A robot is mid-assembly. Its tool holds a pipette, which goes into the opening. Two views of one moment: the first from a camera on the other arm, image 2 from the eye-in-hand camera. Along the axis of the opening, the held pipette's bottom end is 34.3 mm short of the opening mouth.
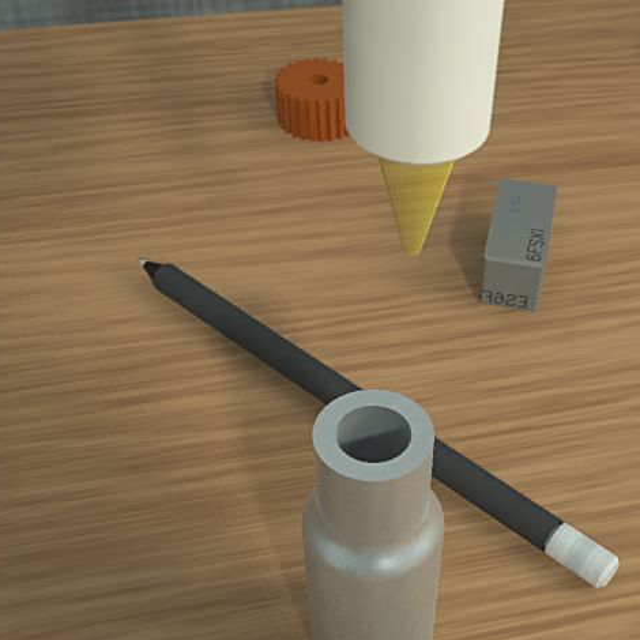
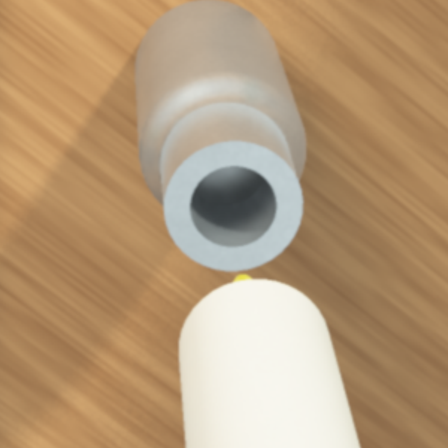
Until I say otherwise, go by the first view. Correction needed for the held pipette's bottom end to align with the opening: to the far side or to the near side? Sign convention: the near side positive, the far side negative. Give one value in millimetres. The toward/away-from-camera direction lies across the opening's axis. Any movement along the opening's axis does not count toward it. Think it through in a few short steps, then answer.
The first view: tip at (411, 250), opening at (373, 433)
The second view: tip at (242, 282), opening at (233, 206)
Let g be the gap along the axis, d the offset away from the first view's camera, and s the offset to the right in the first view
s ≈ 4.4 mm
In the first view it looks 21.4 mm out along the axis: 0.66 g + 0.75 d - 0.02 s = 21.4
In the second view it looks -0.5 mm across the axis (right is positive): -0.9 d - 0.43 s = -0.5
Solving: g = 34.3 mm, d = -1.5 mm
Final answer: -1.5
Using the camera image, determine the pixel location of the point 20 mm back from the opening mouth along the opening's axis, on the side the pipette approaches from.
(374, 331)
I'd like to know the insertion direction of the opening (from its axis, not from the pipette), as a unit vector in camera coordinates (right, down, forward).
[-0.04, 0.61, 0.79]
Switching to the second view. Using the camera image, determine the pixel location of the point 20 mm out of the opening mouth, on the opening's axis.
(245, 268)
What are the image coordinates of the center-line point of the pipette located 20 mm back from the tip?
(257, 365)
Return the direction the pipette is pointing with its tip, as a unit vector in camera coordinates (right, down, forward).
[0.00, -0.34, 0.94]
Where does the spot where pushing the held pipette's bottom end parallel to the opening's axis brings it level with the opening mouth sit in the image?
(223, 174)
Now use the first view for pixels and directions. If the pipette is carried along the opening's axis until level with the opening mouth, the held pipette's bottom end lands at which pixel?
(403, 442)
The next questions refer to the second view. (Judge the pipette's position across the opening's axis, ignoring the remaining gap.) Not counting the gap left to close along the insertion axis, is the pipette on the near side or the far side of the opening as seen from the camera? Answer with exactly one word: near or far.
near
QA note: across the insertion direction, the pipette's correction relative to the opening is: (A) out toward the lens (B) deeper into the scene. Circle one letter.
B
